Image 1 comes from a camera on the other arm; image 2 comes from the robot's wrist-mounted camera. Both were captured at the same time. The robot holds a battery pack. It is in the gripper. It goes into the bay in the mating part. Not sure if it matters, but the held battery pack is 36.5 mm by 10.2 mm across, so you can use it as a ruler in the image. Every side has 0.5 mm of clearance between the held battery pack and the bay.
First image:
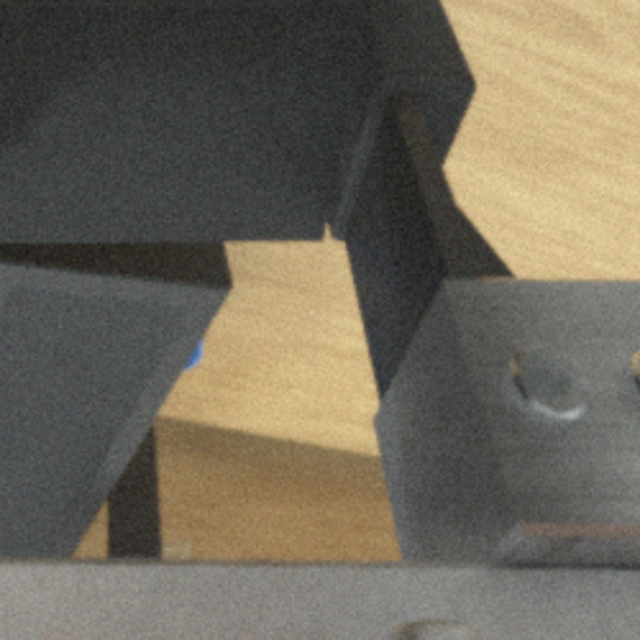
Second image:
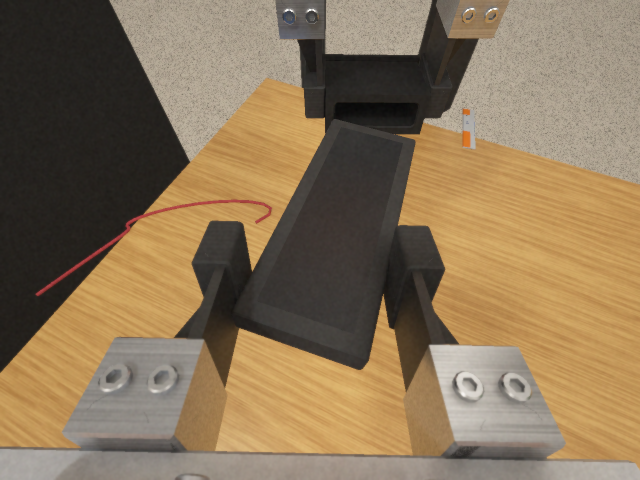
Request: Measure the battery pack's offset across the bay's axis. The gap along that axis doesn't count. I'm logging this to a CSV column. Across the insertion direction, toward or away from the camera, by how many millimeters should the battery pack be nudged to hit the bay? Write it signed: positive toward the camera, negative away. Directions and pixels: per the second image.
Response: 1.6
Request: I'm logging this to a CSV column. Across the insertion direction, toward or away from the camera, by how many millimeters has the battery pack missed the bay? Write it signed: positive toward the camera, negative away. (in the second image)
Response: -1.6
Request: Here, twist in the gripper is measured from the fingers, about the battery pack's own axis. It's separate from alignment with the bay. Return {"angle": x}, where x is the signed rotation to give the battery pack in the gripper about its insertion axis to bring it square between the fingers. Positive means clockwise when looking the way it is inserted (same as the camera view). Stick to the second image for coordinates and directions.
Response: {"angle": -4}
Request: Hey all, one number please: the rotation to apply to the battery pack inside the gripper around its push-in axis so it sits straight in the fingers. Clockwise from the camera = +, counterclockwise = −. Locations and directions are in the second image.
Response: -4°
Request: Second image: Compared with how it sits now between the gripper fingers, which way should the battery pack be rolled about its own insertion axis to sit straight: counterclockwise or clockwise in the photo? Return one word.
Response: counterclockwise
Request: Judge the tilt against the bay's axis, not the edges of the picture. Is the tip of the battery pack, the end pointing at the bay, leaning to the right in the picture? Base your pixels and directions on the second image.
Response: Yes
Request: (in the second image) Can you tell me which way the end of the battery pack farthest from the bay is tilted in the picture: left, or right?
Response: Left
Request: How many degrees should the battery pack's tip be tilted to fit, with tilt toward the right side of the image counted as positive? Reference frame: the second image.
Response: -16°
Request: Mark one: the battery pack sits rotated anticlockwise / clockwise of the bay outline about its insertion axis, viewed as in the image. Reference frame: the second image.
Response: clockwise
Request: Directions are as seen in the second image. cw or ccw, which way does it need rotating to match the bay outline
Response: ccw
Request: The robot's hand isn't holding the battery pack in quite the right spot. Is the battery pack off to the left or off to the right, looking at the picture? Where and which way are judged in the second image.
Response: It's off to the left.
